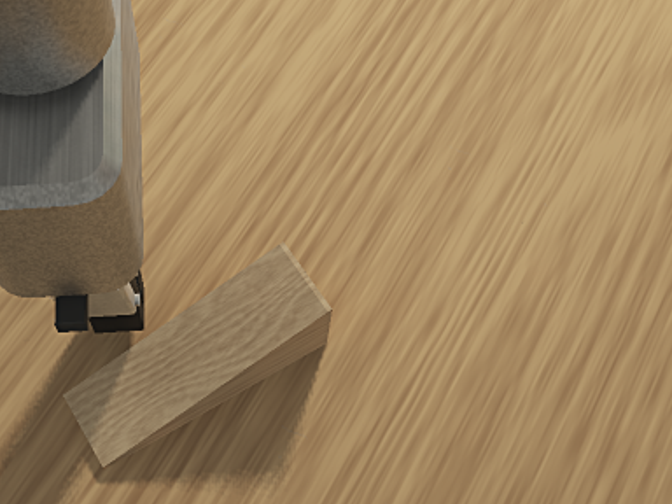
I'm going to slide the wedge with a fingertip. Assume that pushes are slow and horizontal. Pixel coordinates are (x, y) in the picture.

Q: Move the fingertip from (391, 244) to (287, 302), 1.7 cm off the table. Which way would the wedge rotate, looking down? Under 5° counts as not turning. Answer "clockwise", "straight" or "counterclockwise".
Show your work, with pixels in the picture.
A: In the picture, it goes mostly left.
The center of mass is at (226, 342). Projected to the push's height, it's at (225, 336).
The push's line passes through the center of mass.
Pushing left, through the center of mass, slides it with almost no turn.
Answer: straight
